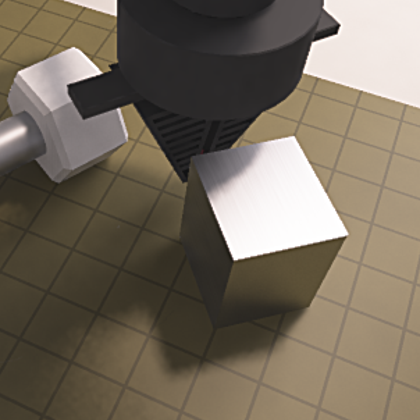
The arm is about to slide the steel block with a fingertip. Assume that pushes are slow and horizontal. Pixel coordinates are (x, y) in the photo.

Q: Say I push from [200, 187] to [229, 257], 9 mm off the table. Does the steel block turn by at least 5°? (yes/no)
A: yes
